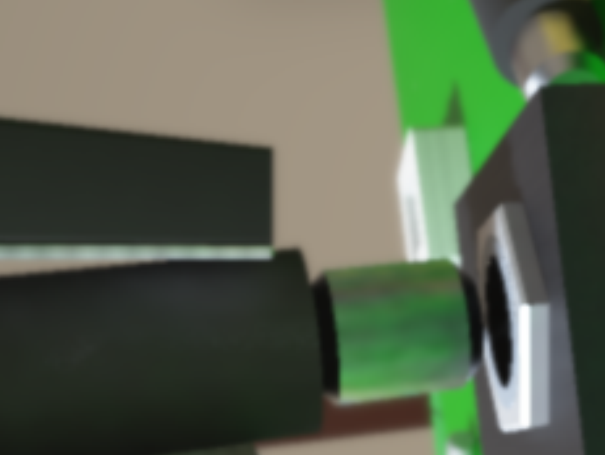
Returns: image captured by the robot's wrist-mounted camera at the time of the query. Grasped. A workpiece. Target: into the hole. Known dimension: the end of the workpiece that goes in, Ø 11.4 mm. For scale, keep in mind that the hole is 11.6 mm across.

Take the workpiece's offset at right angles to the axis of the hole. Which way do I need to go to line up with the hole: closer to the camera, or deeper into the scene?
Closer to the camera.

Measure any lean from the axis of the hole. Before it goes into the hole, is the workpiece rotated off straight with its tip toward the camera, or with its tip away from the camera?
It's rotated with its tip away from the camera.

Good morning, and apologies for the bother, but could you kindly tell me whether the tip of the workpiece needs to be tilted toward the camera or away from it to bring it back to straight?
Toward

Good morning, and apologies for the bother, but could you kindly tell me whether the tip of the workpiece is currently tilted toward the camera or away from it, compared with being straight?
Away
